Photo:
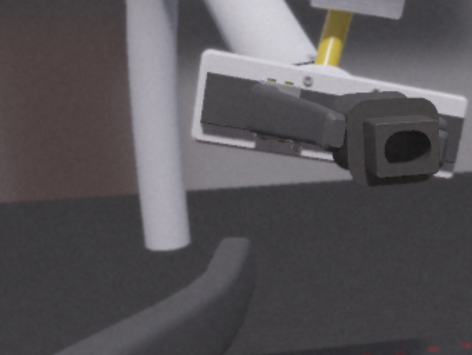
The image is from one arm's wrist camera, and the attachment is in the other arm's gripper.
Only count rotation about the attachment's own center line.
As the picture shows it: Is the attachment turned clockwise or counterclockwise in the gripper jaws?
counterclockwise
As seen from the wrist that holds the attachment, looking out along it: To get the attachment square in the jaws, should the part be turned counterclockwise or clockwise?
counterclockwise
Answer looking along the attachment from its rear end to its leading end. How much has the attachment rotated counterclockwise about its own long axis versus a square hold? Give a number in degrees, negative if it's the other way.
-13
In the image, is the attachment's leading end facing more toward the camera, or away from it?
toward
